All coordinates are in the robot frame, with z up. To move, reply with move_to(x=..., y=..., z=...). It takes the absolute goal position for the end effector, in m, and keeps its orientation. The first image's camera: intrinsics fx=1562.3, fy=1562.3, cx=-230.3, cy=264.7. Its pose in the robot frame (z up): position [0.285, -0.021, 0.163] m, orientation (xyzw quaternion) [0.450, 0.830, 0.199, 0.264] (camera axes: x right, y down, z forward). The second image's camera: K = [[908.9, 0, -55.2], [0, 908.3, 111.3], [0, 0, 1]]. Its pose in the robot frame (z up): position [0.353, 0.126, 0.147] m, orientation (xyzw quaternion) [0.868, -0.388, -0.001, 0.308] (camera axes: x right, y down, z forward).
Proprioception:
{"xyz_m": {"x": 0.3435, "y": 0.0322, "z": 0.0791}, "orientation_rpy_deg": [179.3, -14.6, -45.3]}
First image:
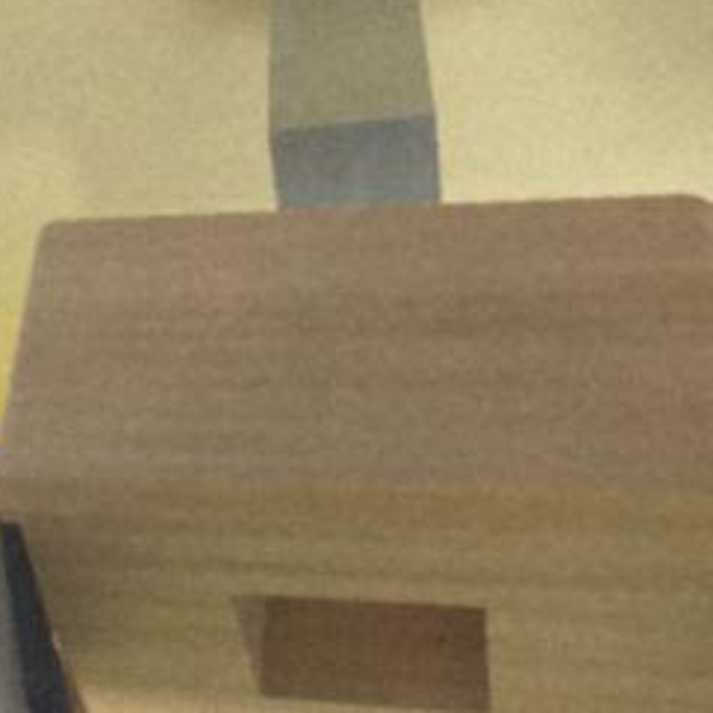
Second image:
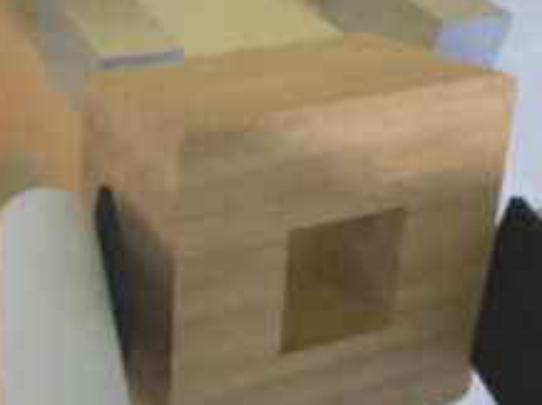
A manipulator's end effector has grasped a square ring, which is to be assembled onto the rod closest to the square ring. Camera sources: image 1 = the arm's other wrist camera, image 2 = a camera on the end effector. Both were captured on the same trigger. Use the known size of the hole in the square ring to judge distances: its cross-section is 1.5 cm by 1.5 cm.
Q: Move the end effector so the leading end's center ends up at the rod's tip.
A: move_to(x=0.3435, y=0.0321, z=0.0509)

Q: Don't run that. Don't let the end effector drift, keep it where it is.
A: move_to(x=0.3435, y=0.0322, z=0.0791)
